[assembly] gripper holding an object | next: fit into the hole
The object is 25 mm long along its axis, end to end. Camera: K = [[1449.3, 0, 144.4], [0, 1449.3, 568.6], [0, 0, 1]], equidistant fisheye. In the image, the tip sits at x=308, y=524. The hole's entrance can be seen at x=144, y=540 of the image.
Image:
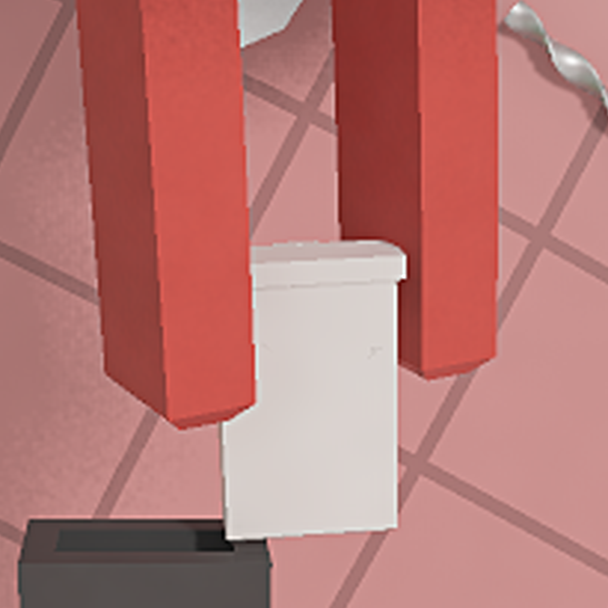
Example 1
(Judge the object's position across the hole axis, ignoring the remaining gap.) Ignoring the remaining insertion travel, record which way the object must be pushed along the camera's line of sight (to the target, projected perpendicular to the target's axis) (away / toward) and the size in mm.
Toward, 1.4 mm
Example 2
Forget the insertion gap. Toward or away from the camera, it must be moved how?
Toward the camera
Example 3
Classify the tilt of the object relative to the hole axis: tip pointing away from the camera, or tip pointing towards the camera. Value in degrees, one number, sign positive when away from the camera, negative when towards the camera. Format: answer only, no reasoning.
7
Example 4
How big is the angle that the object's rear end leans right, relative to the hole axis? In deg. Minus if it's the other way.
-3
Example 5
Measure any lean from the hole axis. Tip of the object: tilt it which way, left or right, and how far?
3° to the left
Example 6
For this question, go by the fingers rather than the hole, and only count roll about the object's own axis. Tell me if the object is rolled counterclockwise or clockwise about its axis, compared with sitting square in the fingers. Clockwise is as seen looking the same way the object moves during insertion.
clockwise
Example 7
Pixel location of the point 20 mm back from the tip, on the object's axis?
x=303, y=308
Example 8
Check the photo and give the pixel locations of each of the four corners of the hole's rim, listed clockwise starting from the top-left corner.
x=59, y=529, x=230, y=529, x=234, y=551, x=55, y=551
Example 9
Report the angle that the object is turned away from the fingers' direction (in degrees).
0 degrees
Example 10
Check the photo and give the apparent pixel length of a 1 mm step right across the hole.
11.2
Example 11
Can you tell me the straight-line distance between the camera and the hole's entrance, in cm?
12.9 cm
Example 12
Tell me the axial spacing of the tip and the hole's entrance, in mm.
1.3 mm
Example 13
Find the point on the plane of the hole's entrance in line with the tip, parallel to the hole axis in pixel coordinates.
x=308, y=538
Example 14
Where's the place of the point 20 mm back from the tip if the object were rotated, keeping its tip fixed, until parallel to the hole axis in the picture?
x=315, y=302
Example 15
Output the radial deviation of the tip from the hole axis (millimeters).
14.6 mm
